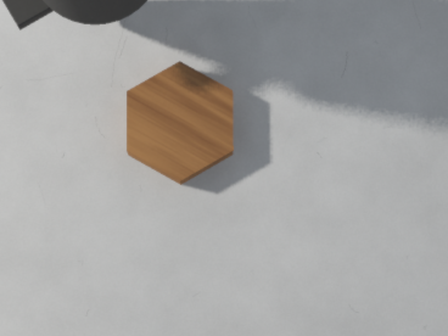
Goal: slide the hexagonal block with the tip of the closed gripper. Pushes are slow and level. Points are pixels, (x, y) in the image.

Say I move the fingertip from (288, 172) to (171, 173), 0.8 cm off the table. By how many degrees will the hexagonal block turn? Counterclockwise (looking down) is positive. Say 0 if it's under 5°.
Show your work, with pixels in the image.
In the image, it goes mostly left.
The center of mass is at (180, 123).
The push's line passes below the center of mass.
Pushing left, below the center of mass, turns it clockwise.
Answer: -18
